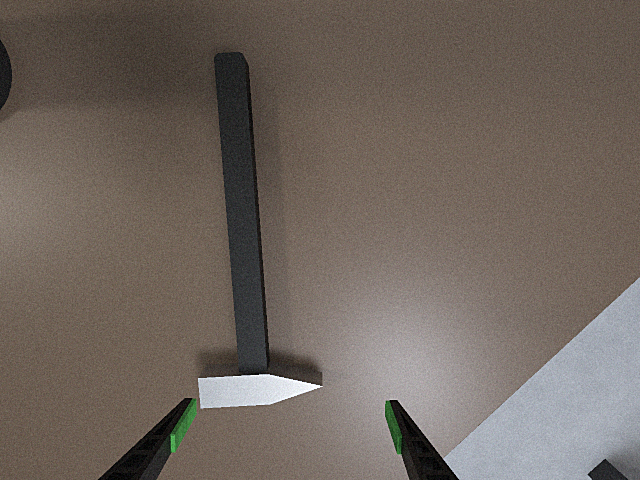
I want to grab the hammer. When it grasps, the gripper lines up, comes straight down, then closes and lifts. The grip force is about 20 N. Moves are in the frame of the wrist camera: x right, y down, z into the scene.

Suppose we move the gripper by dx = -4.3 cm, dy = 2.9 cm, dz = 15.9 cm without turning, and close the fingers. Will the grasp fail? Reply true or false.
false

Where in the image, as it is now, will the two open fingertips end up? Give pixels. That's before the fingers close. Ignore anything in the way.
[206, 359] and [303, 360]
